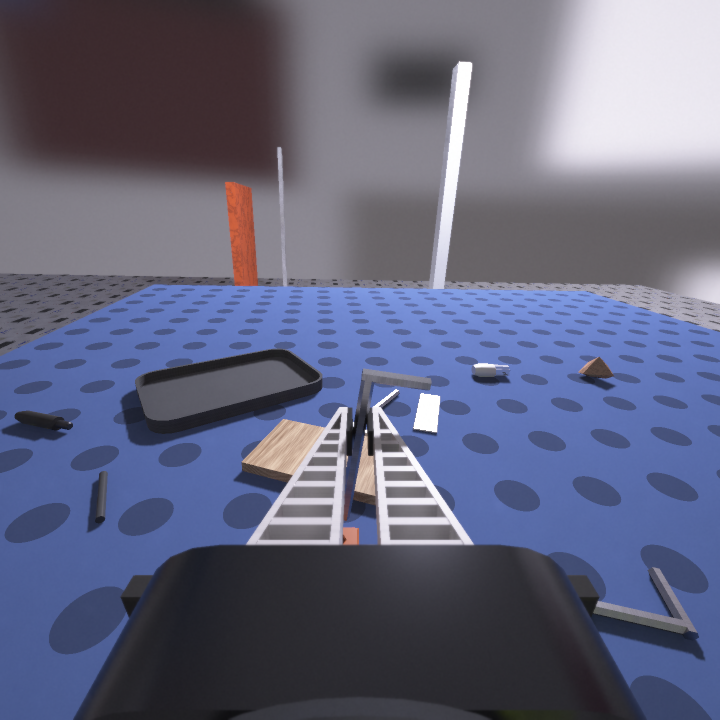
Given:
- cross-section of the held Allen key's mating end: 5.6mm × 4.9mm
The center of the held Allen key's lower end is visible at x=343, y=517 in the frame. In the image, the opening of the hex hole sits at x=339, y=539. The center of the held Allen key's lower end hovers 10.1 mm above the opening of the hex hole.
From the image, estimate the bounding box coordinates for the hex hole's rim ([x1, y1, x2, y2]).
[333, 534, 345, 544]

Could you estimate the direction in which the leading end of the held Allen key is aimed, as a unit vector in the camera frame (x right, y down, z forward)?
[-0.16, 0.94, 0.32]

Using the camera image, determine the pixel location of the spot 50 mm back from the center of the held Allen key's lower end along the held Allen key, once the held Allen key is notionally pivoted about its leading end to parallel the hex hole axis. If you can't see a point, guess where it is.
x=346, y=427

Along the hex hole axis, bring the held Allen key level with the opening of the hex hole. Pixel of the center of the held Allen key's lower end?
x=343, y=532

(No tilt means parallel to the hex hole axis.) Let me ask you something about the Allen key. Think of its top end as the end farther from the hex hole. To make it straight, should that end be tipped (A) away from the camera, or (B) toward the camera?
B

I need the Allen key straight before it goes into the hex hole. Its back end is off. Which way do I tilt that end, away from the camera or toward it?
Toward the camera.

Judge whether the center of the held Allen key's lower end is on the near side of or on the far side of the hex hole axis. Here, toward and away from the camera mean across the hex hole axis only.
Far side

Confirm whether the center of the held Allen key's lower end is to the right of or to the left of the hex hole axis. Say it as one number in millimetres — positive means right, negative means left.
1.9

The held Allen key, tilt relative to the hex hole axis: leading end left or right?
Left
